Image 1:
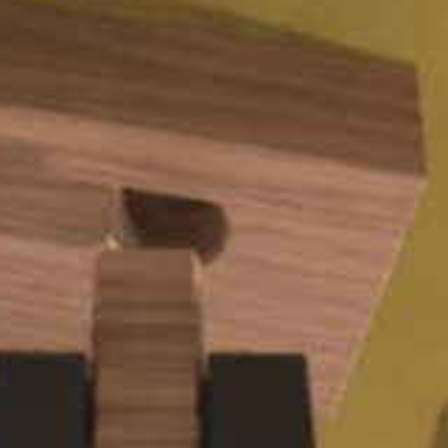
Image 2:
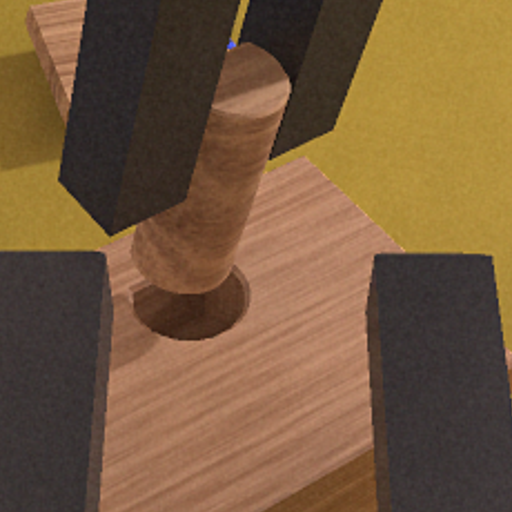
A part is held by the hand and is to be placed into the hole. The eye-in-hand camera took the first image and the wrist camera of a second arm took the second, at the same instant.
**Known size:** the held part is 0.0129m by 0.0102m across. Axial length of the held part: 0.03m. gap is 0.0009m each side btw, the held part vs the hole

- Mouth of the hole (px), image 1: (165, 227)
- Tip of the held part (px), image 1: (147, 267)
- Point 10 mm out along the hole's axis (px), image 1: (156, 279)
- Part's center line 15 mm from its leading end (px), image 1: (146, 368)
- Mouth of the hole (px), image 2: (188, 293)
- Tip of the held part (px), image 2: (180, 255)
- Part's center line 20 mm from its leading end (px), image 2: (213, 141)
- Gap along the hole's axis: 8 mm
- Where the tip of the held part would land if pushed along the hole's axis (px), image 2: (180, 298)
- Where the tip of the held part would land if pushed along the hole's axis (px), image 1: (154, 225)
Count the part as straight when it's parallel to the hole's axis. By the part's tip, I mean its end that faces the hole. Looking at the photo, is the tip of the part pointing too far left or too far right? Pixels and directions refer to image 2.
It's pointing too far left.
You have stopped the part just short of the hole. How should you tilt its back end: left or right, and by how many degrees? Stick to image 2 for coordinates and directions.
Left, 10°
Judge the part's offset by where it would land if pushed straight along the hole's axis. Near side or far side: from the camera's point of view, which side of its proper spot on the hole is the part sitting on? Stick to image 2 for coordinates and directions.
Near side
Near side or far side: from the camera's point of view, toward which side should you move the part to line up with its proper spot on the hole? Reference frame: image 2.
Far side
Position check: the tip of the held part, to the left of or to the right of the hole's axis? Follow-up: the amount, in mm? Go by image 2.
1 mm left
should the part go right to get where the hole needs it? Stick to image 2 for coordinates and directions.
yes
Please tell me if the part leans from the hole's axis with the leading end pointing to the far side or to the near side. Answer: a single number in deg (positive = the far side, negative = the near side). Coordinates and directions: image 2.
2
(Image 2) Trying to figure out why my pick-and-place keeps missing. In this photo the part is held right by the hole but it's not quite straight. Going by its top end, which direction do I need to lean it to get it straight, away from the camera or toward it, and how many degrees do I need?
Away from the camera, 2°
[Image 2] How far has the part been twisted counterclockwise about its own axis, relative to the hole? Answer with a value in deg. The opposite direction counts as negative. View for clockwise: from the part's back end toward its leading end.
7
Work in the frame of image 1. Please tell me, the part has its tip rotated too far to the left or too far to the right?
Too far to the left.
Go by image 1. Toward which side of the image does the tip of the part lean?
Left
